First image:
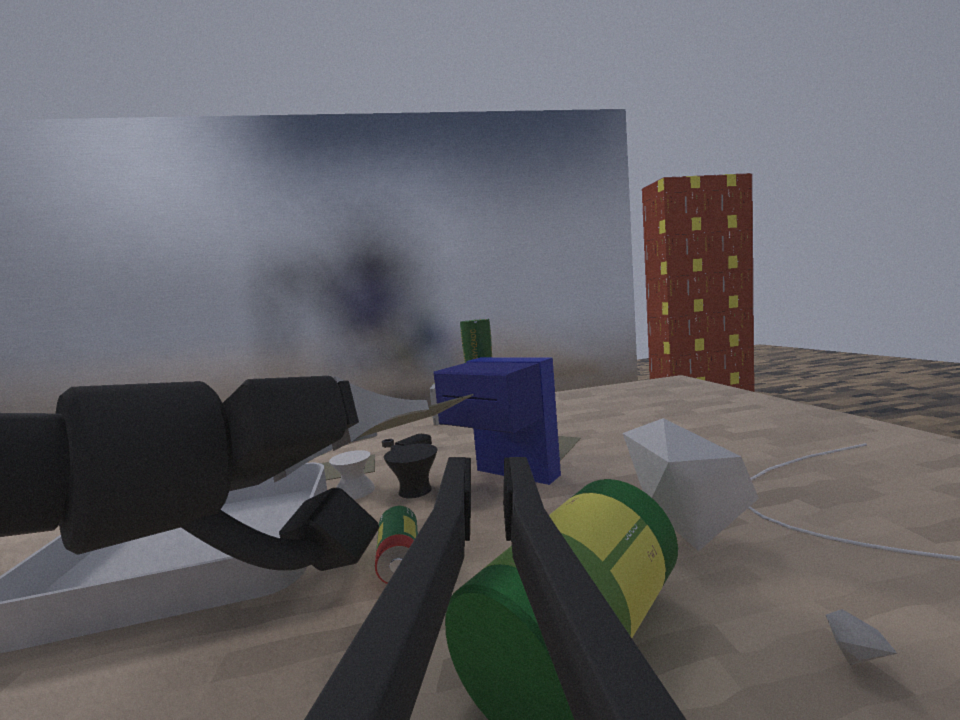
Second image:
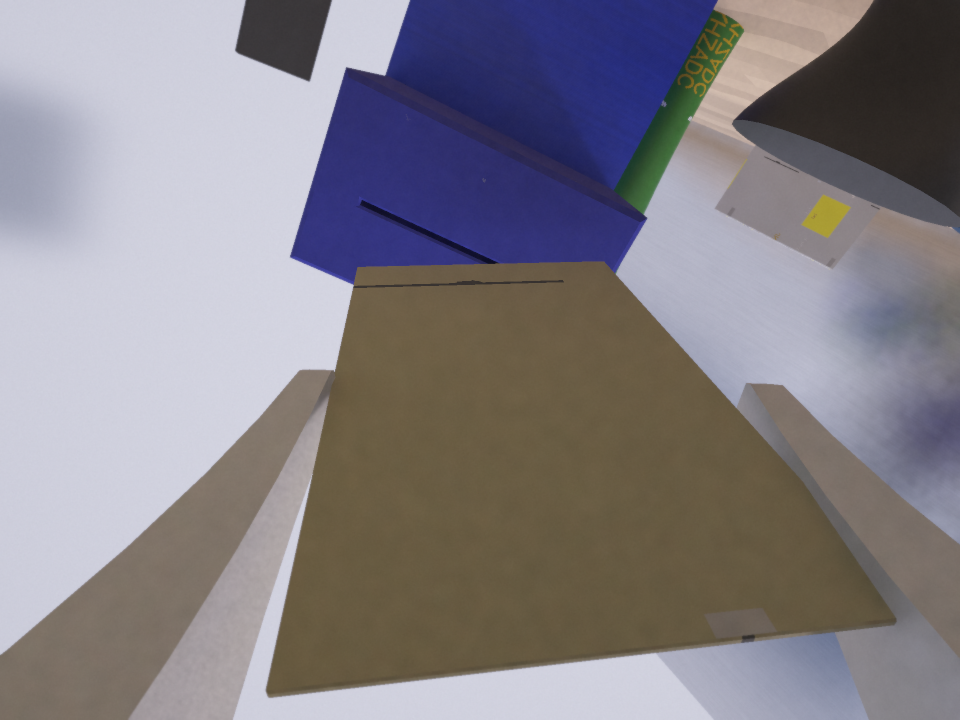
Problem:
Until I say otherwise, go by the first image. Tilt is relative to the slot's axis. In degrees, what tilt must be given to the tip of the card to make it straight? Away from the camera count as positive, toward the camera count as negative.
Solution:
+9°
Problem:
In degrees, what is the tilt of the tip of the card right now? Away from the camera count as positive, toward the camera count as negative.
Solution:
-9°
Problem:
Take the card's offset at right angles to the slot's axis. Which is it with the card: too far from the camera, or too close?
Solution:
Too far from the camera, 4.7 mm.
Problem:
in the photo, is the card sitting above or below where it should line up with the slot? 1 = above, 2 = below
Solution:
2
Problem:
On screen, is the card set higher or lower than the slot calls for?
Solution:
lower
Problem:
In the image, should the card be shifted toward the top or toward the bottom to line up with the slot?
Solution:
Toward the top
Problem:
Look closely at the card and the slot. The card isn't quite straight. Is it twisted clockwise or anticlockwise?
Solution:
anticlockwise
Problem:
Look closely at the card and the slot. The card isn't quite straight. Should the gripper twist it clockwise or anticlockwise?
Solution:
clockwise
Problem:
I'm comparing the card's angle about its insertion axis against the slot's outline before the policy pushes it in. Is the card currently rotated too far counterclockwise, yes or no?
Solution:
Yes.
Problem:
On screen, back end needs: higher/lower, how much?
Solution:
Lower, 4°
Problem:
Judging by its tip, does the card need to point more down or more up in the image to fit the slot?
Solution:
up
